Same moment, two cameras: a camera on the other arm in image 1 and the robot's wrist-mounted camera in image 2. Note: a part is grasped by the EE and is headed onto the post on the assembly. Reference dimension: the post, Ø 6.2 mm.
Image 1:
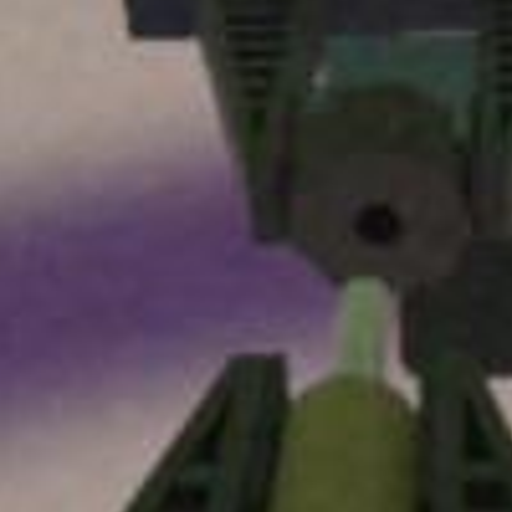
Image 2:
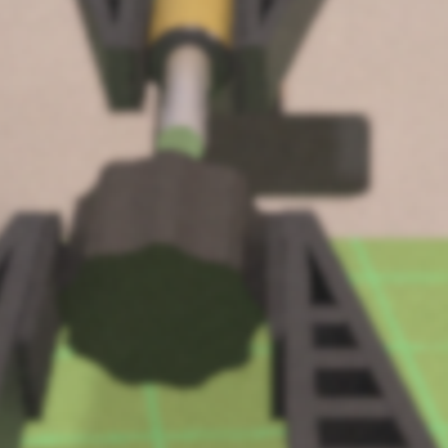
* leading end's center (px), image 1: x=379, y=224
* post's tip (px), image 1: x=365, y=302
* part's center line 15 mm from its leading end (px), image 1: x=379, y=159
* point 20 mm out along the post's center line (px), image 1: x=373, y=223
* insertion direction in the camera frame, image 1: [0.00, 0.53, -0.85]
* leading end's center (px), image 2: x=171, y=224
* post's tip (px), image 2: x=180, y=145
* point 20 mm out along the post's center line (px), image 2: x=171, y=221
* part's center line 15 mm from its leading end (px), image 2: x=160, y=312
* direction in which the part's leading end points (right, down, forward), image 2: [0.03, -0.67, 0.74]
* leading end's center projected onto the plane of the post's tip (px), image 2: x=181, y=128
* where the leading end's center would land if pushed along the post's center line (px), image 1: x=369, y=322
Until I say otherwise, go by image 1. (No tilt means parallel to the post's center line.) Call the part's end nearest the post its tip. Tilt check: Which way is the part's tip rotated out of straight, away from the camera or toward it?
The tip is rotated 9° away from the camera.
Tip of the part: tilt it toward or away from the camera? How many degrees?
Toward, 9°
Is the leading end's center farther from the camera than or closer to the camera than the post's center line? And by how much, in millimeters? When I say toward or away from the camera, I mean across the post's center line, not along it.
farther, 2.6 mm
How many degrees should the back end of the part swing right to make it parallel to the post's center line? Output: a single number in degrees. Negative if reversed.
3
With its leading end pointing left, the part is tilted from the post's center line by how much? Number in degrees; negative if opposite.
-3
